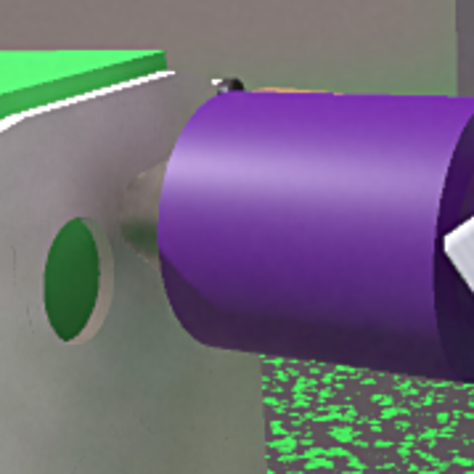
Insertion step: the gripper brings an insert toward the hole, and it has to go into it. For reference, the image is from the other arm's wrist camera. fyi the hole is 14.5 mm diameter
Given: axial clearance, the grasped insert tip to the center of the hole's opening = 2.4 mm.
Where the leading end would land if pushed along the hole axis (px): (125, 212)
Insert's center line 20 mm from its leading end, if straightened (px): (299, 222)
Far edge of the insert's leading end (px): (165, 216)
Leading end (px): (143, 213)
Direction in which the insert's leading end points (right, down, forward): [-0.85, -0.11, 0.51]
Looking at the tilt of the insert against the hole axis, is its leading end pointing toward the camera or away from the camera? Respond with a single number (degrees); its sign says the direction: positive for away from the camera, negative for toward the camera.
5
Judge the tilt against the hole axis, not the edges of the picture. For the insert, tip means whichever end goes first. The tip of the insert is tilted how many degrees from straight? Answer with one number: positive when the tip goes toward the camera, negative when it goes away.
-5°
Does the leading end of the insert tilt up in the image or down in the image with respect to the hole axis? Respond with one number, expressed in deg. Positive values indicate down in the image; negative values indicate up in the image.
-1
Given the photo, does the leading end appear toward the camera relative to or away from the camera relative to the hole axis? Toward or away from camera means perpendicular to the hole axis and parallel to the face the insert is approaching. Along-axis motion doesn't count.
Away
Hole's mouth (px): (80, 280)
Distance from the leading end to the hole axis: 1.21 cm
